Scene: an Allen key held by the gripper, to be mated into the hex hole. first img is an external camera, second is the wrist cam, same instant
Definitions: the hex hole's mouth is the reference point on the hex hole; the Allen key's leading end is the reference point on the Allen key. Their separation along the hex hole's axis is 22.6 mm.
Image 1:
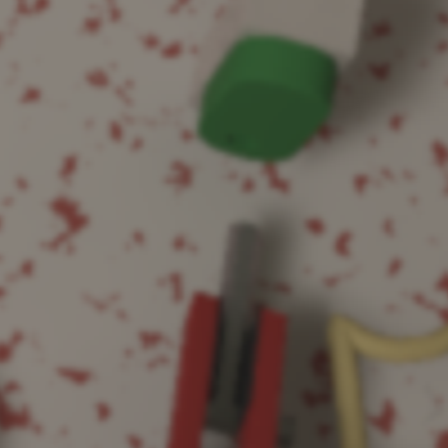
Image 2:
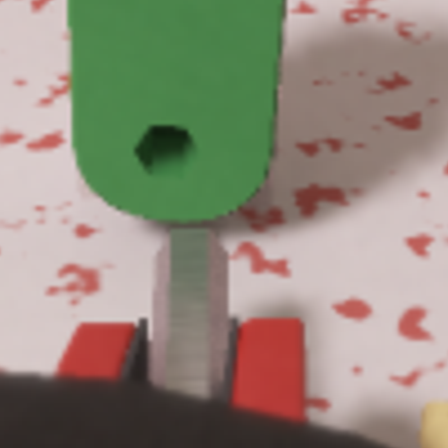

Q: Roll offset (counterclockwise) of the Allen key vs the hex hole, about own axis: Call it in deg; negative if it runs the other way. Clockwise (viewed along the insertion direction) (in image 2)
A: 5.3

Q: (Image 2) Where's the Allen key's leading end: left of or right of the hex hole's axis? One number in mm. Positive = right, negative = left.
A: 4.2

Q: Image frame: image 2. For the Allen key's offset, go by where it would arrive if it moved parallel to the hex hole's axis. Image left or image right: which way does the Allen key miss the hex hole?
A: Image right

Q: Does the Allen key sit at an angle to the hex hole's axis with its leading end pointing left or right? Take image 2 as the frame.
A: Left

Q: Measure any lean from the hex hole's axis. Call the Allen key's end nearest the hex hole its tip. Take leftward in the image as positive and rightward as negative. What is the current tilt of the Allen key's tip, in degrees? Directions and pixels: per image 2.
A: 2.1°

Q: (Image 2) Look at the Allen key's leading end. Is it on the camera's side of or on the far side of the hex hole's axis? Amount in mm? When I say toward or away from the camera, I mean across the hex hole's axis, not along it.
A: Camera's side, 0.8 mm
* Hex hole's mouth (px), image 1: x=243, y=142
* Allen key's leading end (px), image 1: x=245, y=227
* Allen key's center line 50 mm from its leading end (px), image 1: x=220, y=418
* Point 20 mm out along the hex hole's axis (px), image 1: x=230, y=213
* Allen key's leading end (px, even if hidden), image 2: x=191, y=252
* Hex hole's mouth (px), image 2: x=167, y=152
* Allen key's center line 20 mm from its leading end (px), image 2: x=189, y=362
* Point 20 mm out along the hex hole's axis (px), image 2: x=156, y=241
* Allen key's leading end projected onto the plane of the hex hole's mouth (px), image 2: x=200, y=149
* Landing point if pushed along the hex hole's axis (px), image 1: x=260, y=146
